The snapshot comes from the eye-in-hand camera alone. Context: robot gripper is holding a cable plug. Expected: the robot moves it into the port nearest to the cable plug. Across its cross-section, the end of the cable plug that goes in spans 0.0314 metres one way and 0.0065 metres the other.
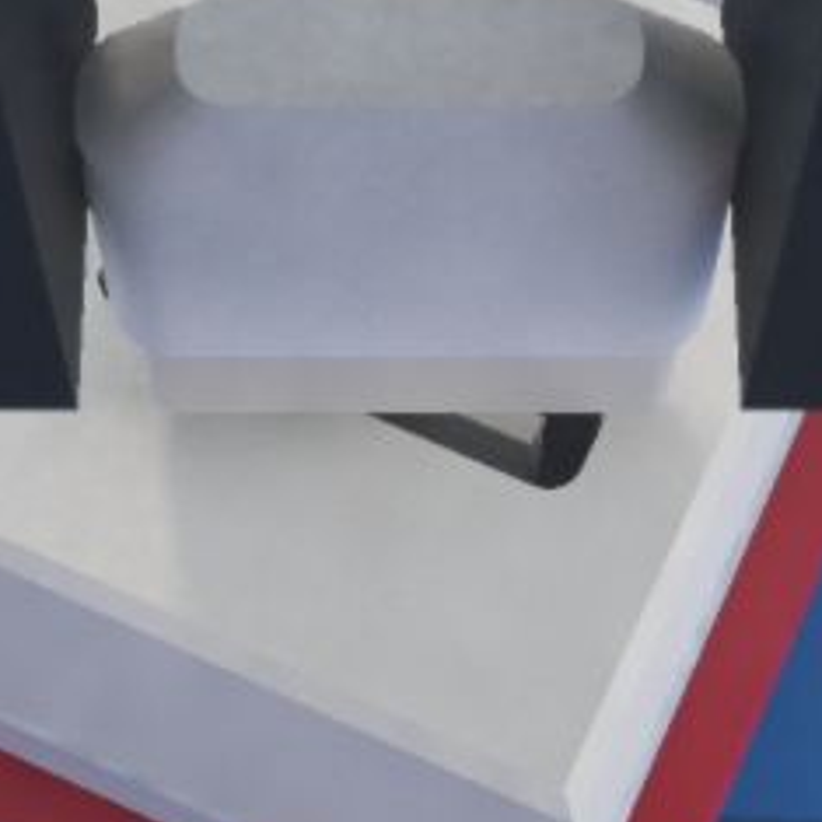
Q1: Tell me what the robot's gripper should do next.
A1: Turn the cable plug 25° clockwise, as seen from its rear end. Shift the cable plug 3.7 mm left and 2.3 mm away from the camera. Then push it straight in.
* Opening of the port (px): (348, 344)
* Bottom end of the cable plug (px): (409, 363)
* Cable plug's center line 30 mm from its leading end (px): (409, 138)
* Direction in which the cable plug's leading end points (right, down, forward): [0.00, 0.45, 0.89]
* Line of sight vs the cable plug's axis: 23°
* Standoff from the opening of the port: 2.2 mm
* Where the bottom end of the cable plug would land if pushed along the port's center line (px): (409, 377)
